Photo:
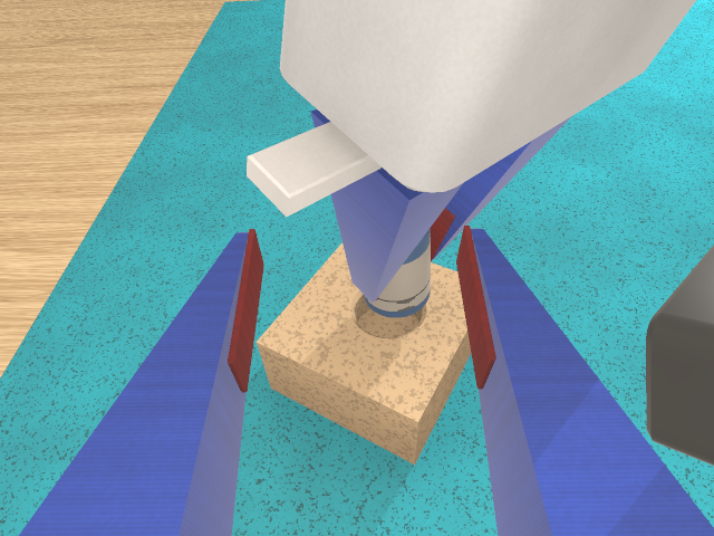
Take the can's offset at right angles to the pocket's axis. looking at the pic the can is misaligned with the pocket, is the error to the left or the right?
to the right

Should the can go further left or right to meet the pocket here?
left

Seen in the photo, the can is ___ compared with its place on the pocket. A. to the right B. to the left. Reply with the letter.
A

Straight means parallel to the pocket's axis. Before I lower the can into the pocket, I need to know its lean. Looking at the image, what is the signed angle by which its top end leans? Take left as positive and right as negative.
3°

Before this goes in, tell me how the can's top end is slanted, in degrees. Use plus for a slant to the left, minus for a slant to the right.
+3°

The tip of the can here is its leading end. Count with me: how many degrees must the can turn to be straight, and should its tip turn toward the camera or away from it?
4 degrees, toward the camera.

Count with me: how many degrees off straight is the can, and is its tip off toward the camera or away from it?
4 degrees, away from the camera.
